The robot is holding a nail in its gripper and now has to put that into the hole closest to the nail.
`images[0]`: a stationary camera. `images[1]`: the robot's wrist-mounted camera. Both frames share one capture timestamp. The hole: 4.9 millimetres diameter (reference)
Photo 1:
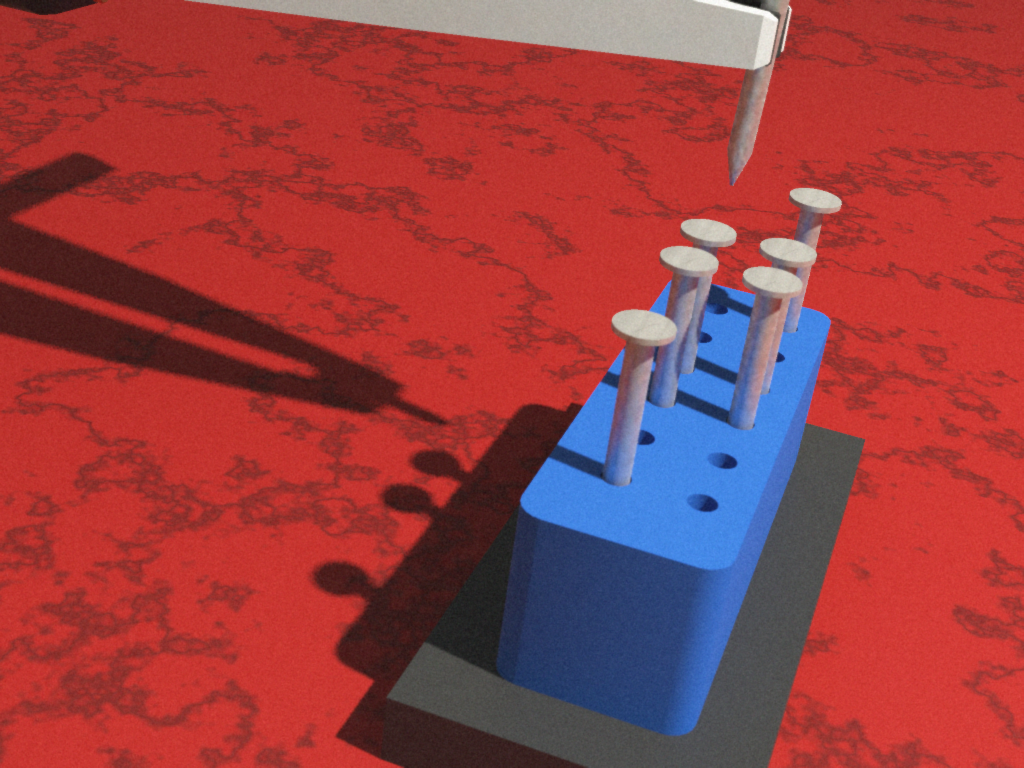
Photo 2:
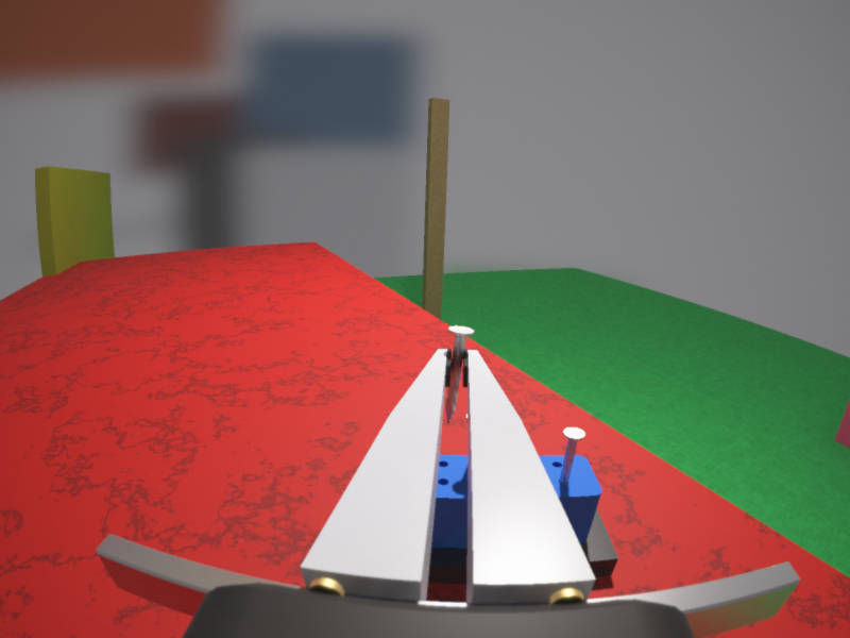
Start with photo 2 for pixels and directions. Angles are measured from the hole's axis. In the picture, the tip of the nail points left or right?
left
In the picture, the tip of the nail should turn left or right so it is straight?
right
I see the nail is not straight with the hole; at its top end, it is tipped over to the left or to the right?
It is tipped to the right.
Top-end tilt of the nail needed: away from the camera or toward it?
The top end needs tilting 2.6° toward the camera.
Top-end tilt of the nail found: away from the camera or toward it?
The top end is tilted 2.6° away from the camera.
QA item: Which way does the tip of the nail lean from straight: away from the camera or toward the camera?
The tip leans 2.6° toward the camera.
